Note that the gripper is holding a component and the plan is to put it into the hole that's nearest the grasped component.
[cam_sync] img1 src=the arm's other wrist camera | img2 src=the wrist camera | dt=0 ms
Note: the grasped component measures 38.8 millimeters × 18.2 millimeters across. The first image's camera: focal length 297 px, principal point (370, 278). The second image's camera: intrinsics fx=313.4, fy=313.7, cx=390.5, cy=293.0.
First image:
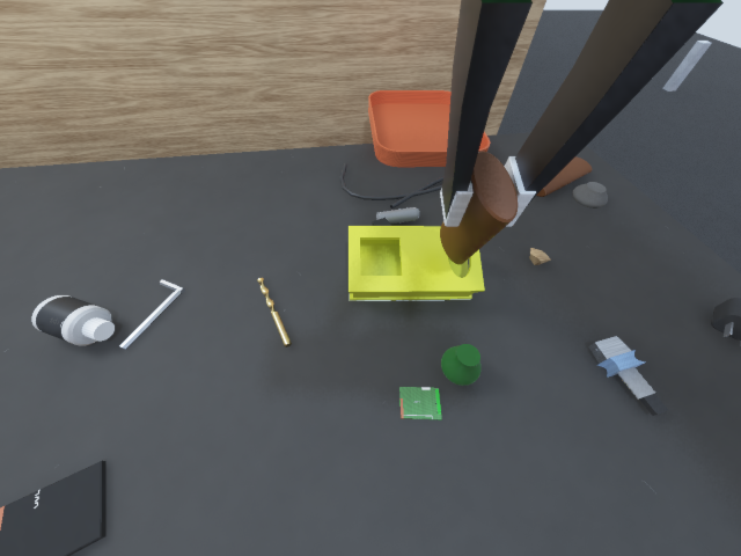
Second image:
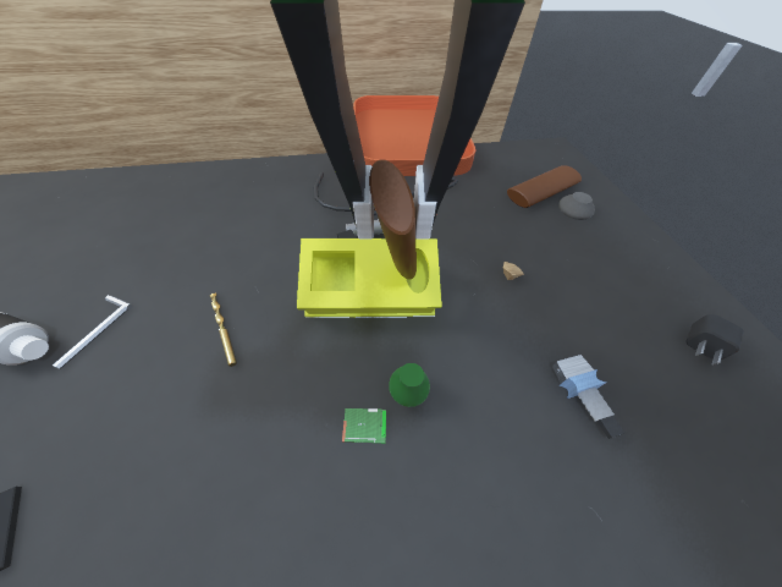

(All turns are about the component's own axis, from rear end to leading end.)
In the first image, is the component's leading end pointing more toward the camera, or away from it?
Away
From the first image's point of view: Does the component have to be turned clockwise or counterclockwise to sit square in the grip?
Clockwise
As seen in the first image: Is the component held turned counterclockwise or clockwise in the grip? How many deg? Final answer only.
Counterclockwise, 19 degrees
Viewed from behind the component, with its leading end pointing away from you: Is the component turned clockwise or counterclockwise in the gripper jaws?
Counterclockwise
